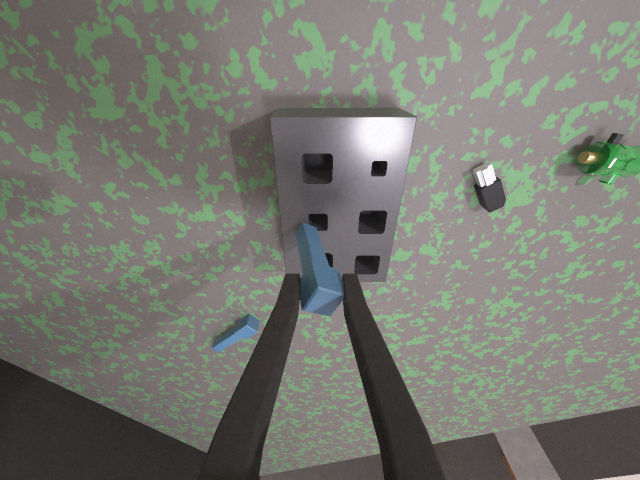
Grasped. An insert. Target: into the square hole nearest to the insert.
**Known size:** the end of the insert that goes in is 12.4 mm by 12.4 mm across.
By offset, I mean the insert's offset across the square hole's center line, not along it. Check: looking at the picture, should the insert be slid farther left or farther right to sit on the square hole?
Farther right
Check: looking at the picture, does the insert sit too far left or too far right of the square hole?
Too far left
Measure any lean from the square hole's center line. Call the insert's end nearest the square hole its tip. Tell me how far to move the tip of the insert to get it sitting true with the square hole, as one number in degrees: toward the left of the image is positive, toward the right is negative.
-10°
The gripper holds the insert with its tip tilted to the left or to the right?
The tip is tilted to the left.
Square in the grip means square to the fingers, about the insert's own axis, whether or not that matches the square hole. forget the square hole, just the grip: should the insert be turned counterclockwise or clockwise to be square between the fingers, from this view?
counterclockwise
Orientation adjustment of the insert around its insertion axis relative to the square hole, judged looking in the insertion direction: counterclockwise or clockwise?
counterclockwise
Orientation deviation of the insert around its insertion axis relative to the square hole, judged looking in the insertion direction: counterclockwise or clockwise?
clockwise
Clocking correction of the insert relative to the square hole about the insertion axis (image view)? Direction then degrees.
CCW 29 deg
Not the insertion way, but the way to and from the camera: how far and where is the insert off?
7.0 mm too far from the camera
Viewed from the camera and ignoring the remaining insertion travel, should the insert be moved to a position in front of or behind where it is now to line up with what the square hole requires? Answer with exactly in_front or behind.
in_front
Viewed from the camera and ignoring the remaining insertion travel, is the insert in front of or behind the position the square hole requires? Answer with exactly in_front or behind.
behind
